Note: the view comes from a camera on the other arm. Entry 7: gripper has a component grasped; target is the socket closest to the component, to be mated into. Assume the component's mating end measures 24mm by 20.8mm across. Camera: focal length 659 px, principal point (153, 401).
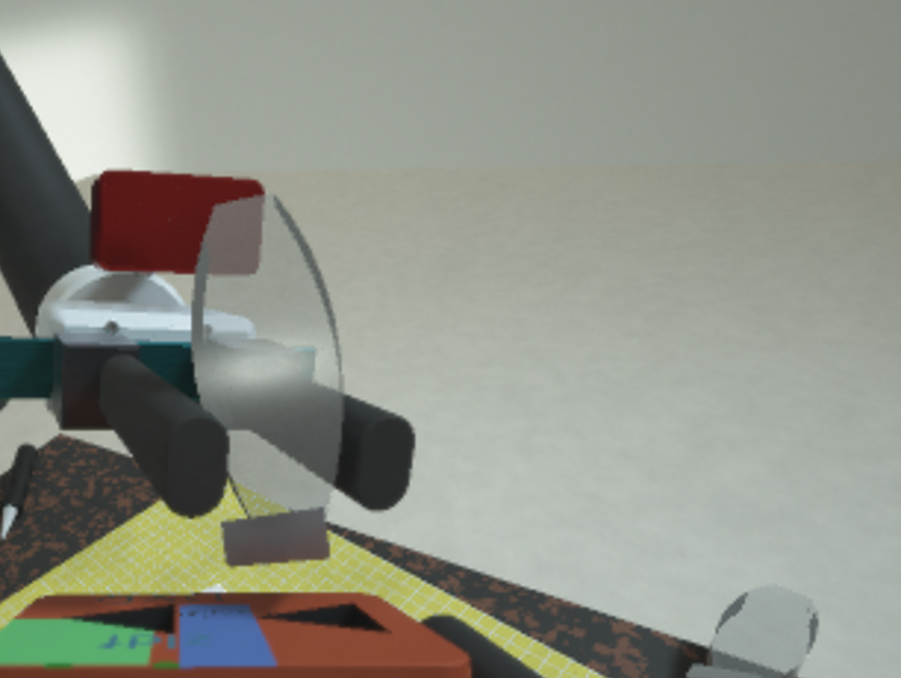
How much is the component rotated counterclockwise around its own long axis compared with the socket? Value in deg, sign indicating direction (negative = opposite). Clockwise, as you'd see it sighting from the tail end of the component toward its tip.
-11

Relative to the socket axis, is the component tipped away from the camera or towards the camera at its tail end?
away

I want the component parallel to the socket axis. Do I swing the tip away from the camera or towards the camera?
away

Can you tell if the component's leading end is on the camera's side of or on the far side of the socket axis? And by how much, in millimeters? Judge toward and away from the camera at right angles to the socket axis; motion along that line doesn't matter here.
Unclear from this view: probably between 0 mm and 11 mm to the far side. A closer look or another angle would help.

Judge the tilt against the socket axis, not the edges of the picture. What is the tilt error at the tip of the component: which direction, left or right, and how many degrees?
Right, 6°

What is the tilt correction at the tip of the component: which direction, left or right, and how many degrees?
Left, 6°
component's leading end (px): (295, 561)
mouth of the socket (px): (331, 616)
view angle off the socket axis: 78°
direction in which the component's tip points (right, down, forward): [0.09, 0.97, -0.24]
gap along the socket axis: 9 mm
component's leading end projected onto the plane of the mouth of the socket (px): (296, 608)
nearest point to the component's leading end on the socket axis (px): (329, 566)
